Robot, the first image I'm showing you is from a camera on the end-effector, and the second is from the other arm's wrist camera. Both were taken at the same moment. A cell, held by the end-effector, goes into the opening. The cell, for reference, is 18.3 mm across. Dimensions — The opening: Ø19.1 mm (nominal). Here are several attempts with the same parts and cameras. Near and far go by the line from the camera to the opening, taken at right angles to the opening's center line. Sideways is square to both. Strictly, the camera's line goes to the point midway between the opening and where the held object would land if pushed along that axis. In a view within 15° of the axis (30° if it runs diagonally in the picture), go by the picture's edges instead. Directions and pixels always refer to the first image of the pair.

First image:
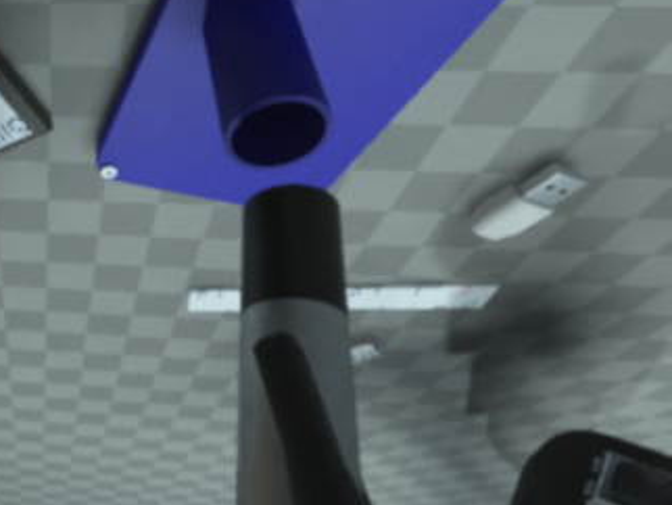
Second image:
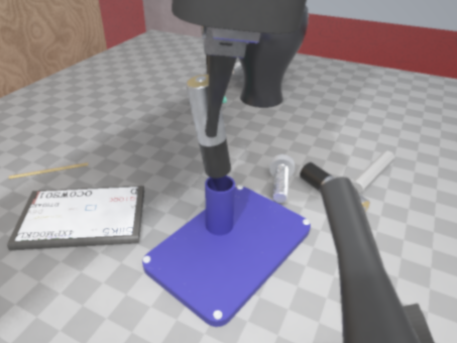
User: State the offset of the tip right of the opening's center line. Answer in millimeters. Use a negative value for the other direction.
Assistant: -1.4
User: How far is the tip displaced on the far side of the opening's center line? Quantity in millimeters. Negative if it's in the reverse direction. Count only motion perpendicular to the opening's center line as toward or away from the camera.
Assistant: +5.7

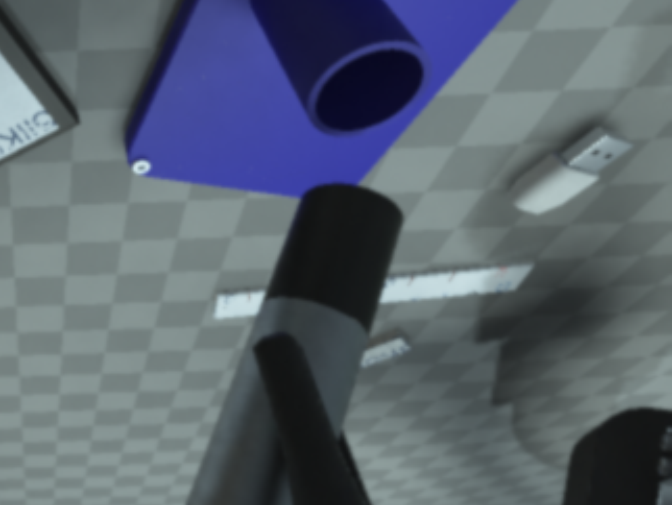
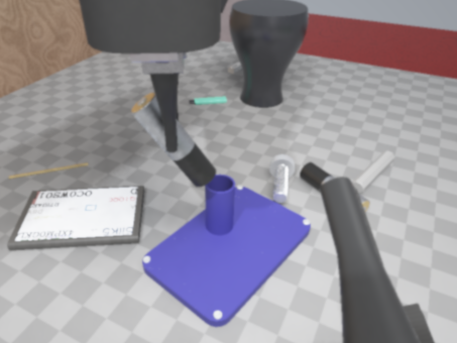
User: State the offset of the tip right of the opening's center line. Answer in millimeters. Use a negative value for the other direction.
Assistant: -12.6
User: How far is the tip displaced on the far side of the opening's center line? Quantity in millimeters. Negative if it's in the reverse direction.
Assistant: +10.9
